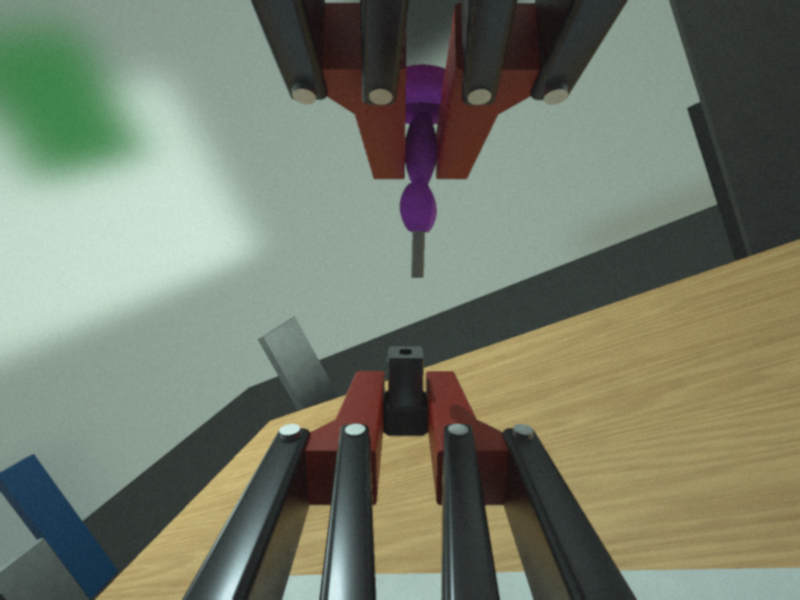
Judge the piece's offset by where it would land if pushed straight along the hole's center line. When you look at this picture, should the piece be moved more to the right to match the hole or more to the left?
left
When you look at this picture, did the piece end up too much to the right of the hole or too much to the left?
right
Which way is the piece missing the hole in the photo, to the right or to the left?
It's missing it to the right.
